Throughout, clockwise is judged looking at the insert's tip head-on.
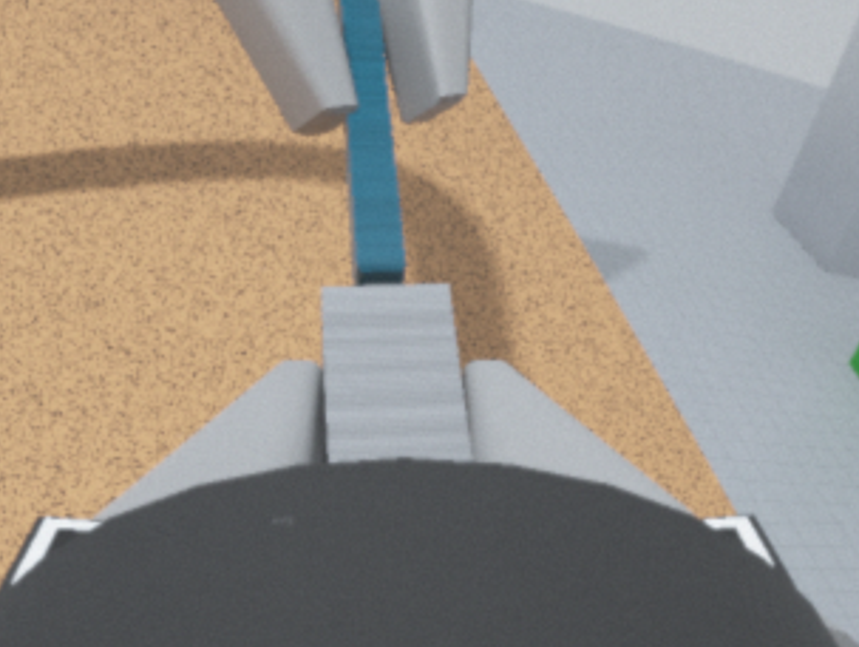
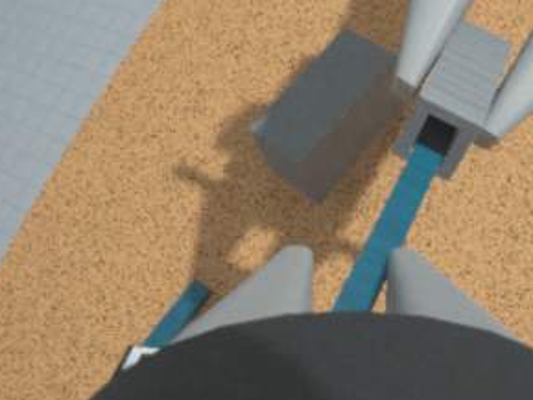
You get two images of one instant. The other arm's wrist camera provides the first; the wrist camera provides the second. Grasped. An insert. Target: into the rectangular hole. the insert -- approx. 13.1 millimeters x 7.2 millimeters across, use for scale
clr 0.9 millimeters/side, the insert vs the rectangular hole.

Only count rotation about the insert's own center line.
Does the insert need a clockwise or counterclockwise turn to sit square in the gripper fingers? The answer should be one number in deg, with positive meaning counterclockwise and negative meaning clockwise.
-15
